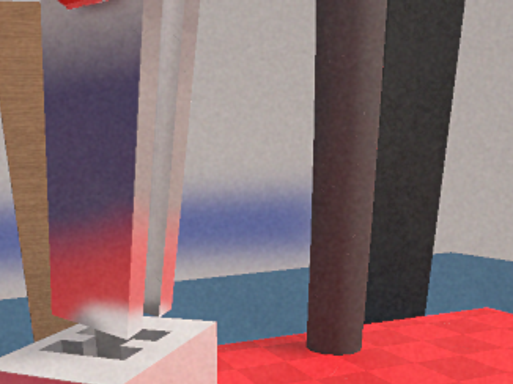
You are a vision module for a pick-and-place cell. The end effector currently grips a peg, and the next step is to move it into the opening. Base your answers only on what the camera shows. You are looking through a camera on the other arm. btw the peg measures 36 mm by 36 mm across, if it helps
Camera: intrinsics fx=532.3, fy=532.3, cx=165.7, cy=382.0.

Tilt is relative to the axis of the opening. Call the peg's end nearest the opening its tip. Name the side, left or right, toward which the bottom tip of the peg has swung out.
left
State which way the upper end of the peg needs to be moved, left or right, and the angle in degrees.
Left, 6 degrees
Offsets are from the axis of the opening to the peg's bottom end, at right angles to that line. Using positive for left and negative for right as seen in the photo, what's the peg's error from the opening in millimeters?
-3.6 mm
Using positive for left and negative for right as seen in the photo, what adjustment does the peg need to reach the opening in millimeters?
+3.6 mm
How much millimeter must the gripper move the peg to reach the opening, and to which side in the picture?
3.6 mm to the left
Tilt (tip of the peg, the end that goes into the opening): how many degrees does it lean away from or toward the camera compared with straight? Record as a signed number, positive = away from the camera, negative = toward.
12°
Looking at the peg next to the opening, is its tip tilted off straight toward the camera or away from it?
Its tip is tilted off away from the camera.
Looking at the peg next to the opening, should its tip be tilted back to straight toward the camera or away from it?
Its tip should be tilted back toward the camera.
